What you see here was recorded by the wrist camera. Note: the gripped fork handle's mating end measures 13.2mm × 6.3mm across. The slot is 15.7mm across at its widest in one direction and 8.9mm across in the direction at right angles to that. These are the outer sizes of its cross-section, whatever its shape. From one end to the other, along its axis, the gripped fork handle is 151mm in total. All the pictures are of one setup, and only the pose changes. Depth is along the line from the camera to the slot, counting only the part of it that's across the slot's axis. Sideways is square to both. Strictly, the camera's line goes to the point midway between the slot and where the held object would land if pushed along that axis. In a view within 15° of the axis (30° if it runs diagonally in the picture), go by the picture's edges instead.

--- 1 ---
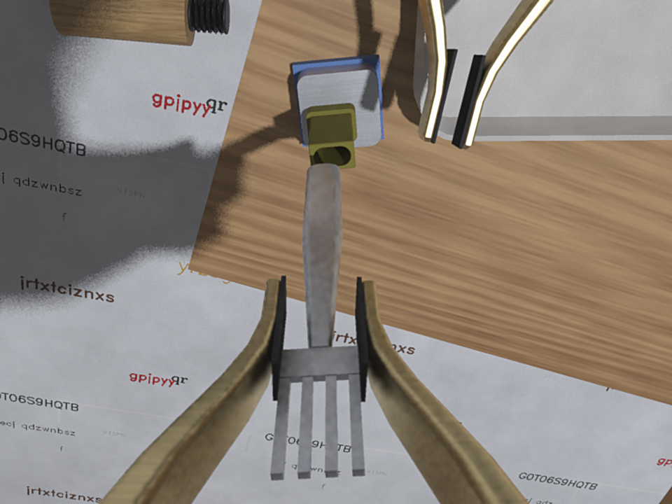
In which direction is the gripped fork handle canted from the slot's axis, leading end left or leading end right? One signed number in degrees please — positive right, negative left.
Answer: 0

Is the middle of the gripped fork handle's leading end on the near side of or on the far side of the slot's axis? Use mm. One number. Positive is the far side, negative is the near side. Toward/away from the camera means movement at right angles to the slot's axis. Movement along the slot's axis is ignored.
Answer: 0.1

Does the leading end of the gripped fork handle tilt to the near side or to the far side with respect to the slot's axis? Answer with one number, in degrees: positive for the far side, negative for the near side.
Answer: 0

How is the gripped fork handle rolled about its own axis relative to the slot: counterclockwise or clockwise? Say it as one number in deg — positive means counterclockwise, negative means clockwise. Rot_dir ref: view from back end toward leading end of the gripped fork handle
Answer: -2
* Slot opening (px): [332, 156]
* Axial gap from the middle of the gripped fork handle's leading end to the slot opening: 11.6 mm

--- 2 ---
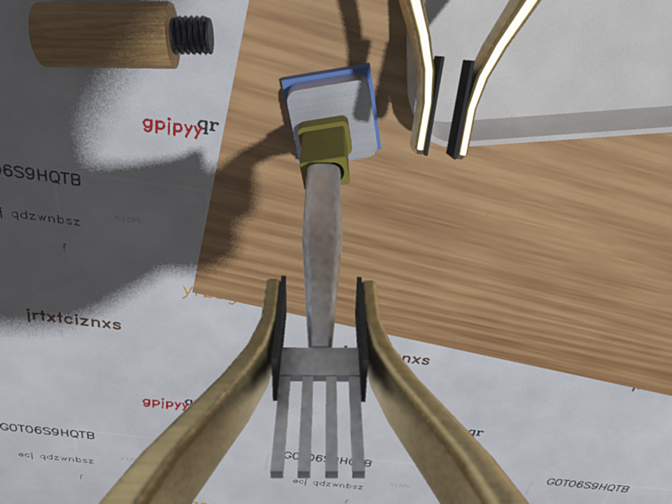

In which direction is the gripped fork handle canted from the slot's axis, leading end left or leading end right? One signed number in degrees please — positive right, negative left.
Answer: 0

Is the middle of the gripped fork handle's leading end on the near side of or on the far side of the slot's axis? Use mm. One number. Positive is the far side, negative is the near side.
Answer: -2.6

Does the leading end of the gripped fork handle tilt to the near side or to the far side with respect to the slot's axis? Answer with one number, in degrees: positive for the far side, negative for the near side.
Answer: 0

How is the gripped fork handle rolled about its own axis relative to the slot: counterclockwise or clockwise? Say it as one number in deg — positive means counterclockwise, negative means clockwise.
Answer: -10
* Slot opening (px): [324, 173]
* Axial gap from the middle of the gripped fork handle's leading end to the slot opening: 0.1 mm

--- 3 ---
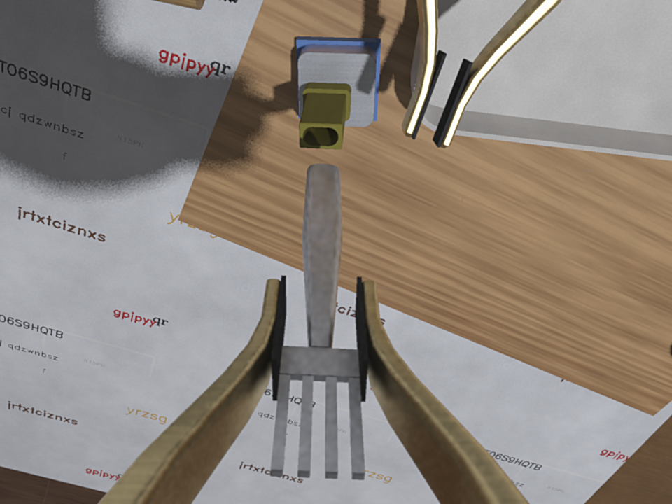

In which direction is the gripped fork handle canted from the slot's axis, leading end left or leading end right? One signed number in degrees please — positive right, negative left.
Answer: -3

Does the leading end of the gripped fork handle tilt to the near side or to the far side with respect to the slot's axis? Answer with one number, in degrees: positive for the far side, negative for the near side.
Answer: 5

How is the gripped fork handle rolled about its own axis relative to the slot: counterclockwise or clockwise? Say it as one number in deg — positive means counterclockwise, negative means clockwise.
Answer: -3
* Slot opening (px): [320, 136]
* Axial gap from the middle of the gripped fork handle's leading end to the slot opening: 28.8 mm

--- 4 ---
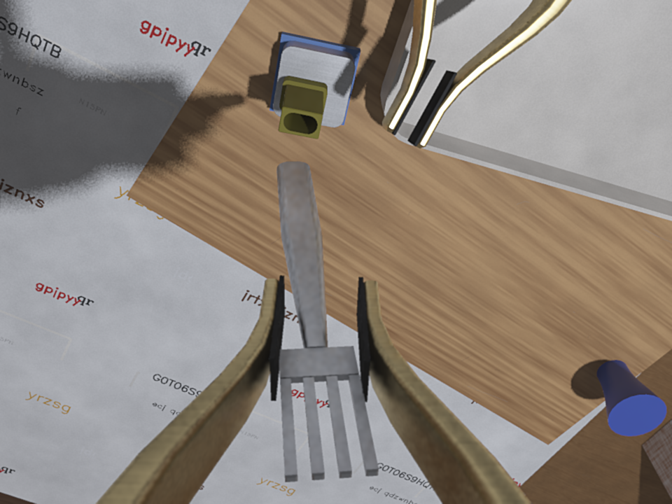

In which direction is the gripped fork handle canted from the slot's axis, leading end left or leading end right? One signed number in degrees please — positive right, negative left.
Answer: -6

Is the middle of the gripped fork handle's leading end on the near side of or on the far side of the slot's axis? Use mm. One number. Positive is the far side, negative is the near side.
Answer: 2.5

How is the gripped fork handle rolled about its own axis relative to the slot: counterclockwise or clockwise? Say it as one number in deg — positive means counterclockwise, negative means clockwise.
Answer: 10
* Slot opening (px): [300, 123]
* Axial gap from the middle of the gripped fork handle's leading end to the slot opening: 43.3 mm

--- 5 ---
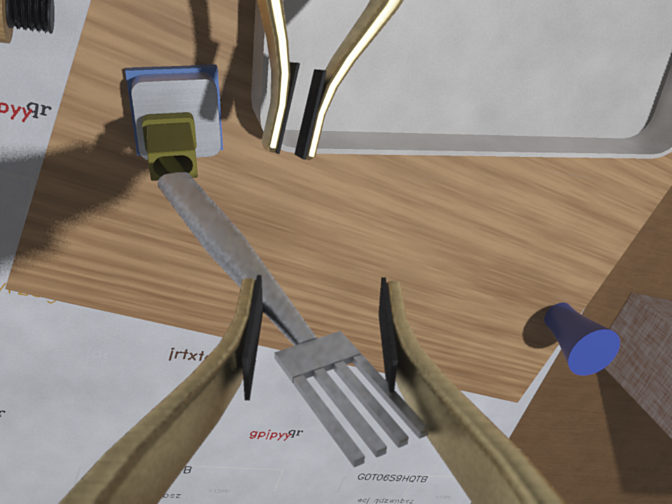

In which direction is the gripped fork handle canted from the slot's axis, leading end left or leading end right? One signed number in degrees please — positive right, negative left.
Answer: -15

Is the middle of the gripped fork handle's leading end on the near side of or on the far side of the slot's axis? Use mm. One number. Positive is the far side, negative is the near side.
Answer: -1.4

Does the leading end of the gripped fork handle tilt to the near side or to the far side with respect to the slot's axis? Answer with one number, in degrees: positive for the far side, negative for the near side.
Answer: -1

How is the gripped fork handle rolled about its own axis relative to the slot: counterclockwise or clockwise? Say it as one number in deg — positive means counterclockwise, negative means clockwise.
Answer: 0
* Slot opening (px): [173, 166]
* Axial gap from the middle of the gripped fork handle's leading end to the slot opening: 15.5 mm

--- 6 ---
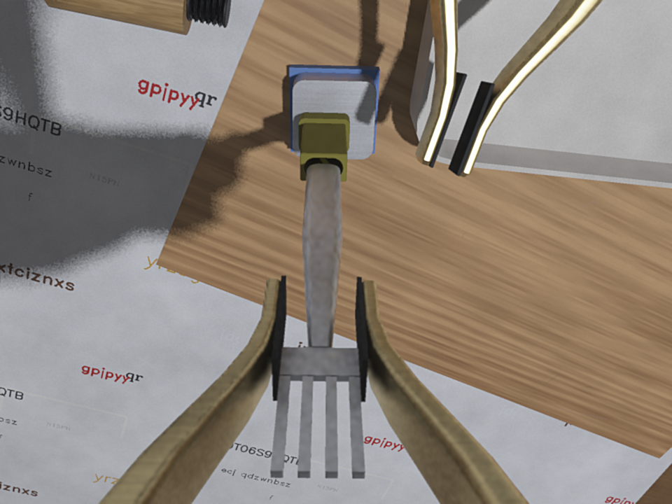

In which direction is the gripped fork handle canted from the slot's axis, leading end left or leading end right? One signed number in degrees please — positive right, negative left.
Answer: 0

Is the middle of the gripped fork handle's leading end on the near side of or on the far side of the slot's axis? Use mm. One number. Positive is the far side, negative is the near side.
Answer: 0.0

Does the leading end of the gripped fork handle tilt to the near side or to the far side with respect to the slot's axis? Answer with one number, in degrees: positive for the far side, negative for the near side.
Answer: 0

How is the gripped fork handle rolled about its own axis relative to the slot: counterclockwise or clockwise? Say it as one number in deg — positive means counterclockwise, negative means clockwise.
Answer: 0
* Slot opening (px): [323, 167]
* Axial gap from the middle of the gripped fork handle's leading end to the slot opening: 0.2 mm

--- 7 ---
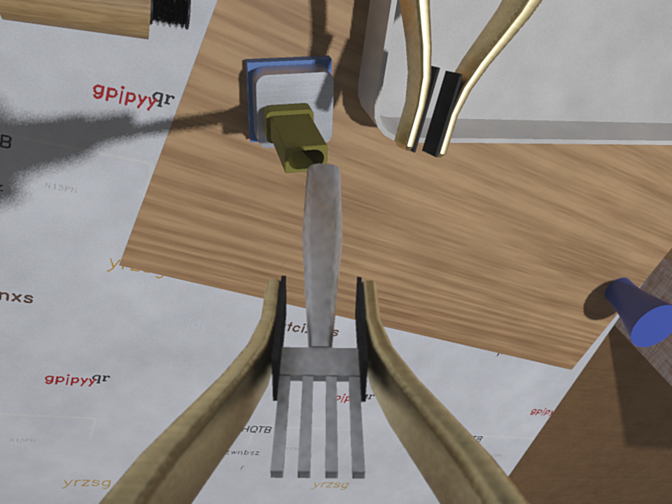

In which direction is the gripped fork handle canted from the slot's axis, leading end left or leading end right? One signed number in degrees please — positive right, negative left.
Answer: 11

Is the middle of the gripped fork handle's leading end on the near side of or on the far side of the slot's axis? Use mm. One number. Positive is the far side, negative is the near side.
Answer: -4.4

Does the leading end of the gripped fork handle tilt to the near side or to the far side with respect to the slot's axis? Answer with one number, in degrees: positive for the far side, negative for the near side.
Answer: 9

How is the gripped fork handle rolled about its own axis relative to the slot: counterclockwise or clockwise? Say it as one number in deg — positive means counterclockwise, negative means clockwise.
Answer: 0
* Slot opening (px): [306, 159]
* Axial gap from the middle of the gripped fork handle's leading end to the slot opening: 21.0 mm

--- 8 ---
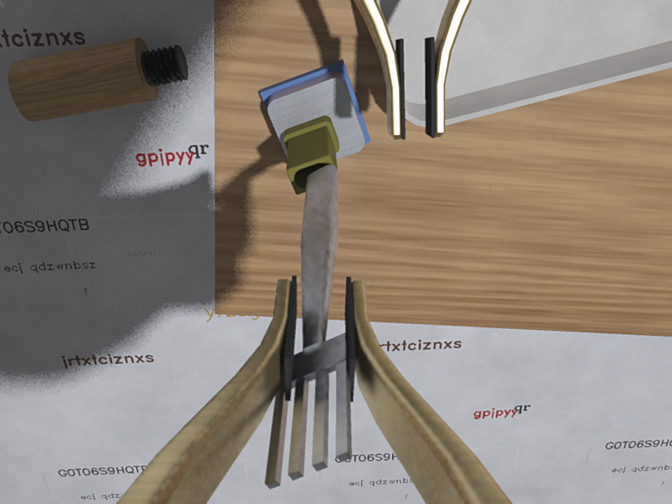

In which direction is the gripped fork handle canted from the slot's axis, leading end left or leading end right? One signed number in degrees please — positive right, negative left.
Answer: 3

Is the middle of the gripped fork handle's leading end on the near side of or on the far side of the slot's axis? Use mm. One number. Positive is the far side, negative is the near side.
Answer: -1.9

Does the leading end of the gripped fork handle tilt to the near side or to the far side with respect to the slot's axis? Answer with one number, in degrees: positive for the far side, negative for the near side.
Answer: 1

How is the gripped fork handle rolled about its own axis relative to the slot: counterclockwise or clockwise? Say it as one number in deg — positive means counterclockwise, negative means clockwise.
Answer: 9
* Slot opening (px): [312, 175]
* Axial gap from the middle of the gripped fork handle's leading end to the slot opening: 1.6 mm
